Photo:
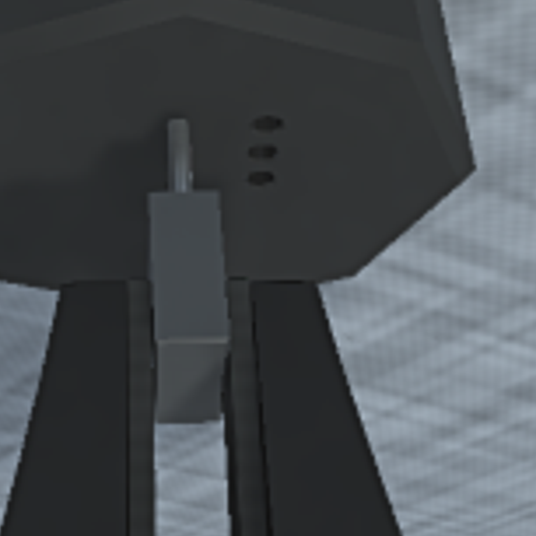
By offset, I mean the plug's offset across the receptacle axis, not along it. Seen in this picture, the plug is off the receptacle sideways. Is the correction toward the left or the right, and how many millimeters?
Toward the right, 8 mm
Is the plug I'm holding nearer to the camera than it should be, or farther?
It's nearer than it should be.
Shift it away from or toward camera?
Away
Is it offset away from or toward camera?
Toward
